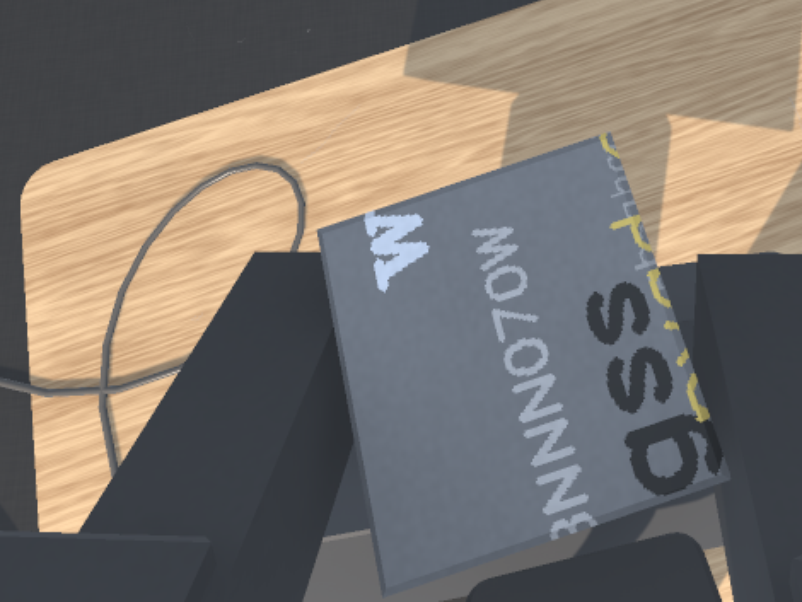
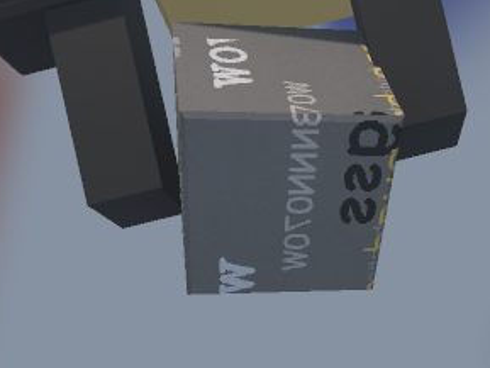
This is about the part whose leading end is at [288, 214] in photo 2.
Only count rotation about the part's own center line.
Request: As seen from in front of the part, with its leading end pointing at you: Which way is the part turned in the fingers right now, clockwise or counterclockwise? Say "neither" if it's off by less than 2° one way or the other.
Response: clockwise
